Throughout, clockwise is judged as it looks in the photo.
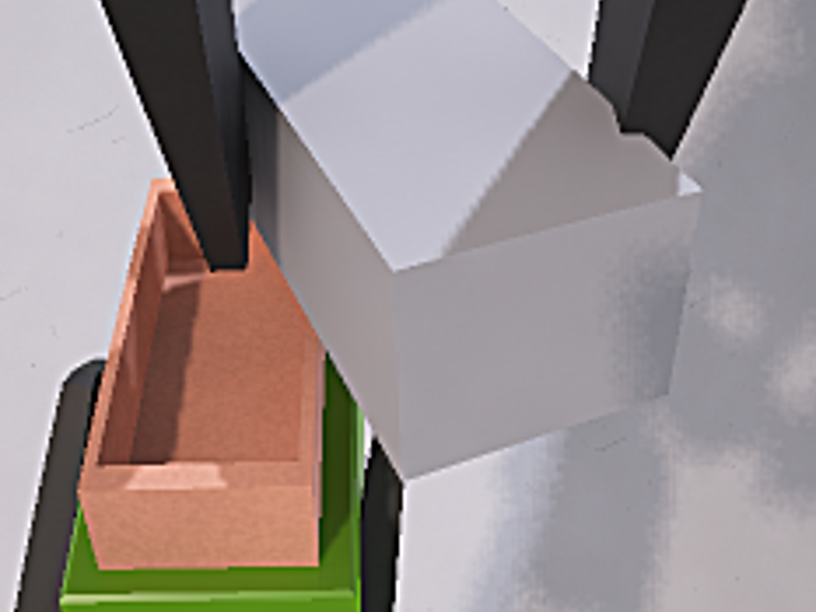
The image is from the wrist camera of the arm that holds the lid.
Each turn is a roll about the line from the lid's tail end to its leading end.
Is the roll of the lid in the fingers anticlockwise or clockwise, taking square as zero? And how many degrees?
anticlockwise, 22°
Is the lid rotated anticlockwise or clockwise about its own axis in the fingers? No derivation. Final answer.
anticlockwise
